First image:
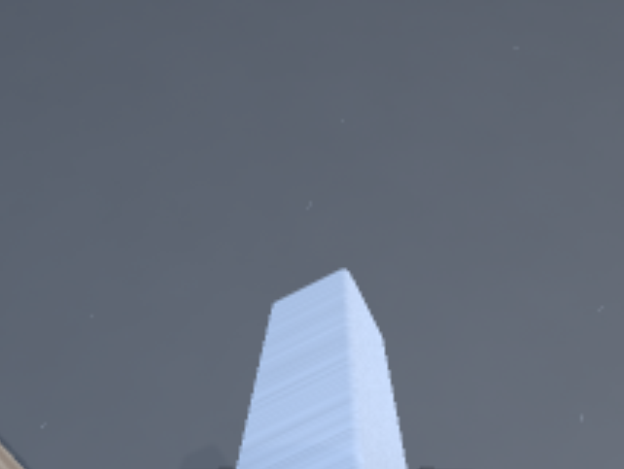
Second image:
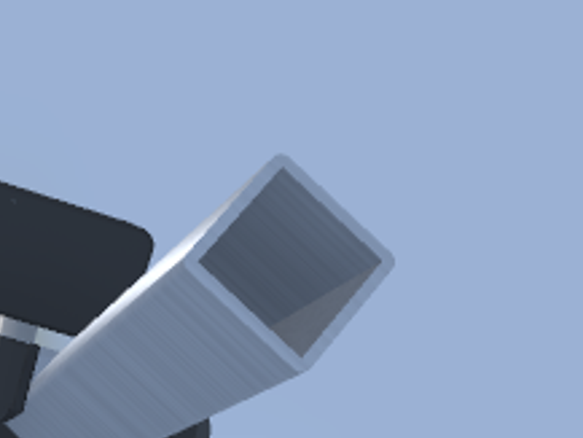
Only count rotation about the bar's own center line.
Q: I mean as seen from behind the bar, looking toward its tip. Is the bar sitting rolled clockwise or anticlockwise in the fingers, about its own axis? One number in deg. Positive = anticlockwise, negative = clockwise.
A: 27

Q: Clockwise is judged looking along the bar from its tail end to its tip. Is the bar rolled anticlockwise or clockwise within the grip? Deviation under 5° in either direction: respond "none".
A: anticlockwise

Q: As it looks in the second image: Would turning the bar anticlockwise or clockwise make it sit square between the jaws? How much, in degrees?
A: 27° anticlockwise

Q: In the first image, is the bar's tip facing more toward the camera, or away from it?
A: away

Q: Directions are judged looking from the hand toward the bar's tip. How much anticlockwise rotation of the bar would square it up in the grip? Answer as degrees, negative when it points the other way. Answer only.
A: -27
